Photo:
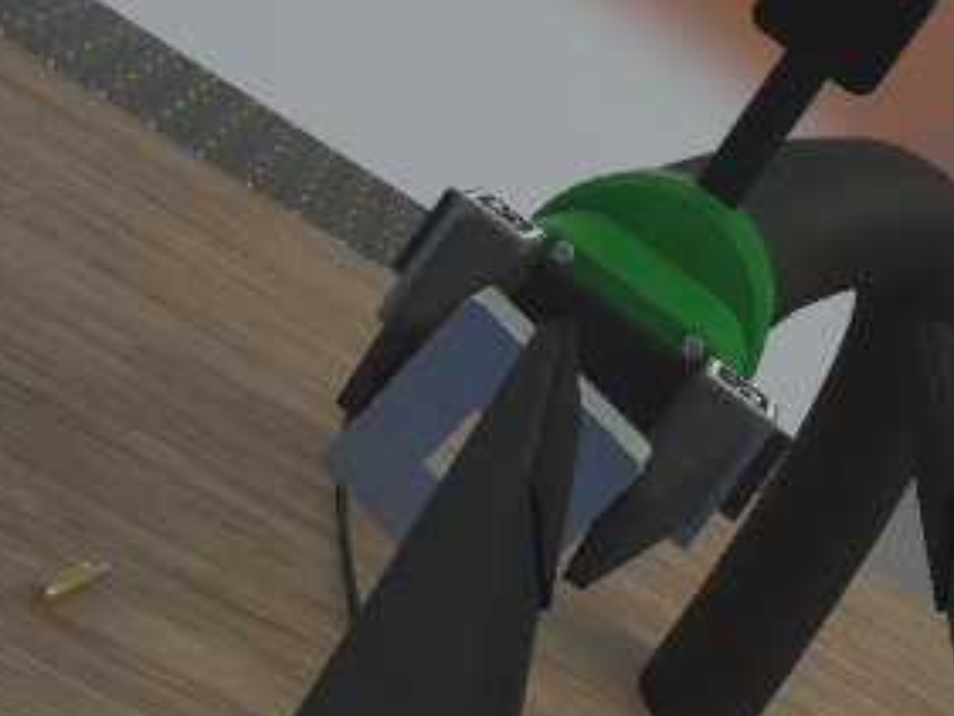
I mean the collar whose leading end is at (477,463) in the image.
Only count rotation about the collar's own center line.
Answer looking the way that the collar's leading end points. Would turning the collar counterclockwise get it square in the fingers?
no

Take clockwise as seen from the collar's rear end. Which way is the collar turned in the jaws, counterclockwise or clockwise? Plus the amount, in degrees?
9 degrees counterclockwise

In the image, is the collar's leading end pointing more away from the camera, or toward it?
toward
